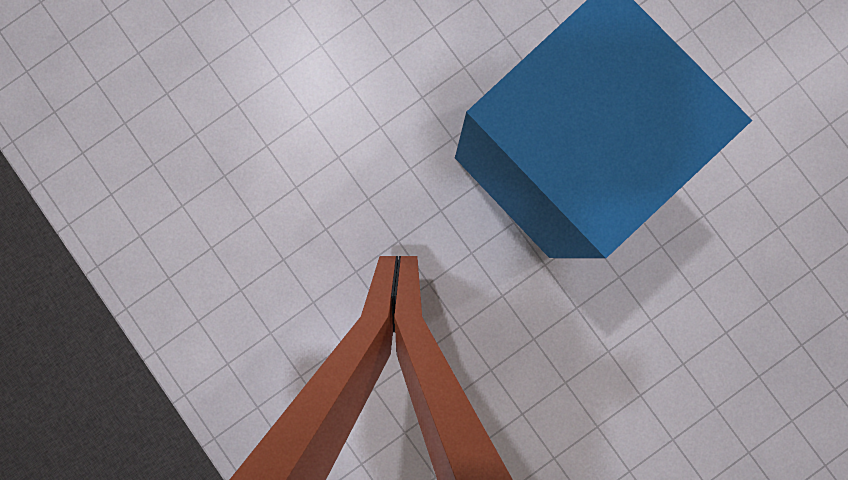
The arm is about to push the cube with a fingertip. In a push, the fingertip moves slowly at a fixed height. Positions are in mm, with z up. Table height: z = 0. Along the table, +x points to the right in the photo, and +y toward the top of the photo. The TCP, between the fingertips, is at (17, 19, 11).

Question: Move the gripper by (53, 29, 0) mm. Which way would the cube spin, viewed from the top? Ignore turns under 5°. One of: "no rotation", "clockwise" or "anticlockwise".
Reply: anticlockwise

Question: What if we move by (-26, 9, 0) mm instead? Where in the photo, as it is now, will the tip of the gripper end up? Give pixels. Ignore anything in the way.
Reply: (322, 248)

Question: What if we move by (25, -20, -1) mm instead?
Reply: (473, 335)
